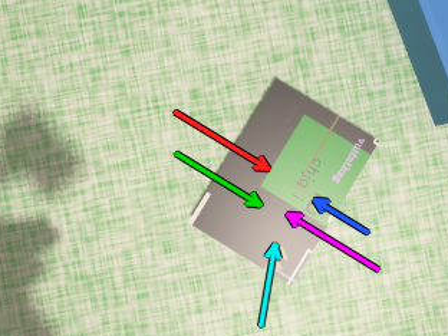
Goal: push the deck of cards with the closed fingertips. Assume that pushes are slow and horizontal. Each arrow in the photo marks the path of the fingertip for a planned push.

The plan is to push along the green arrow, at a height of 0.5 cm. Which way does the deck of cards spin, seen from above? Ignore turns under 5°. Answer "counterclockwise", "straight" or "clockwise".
counterclockwise

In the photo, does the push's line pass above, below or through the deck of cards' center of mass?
Below it

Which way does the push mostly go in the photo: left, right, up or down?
right

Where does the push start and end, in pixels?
From [176, 153] to [260, 204]
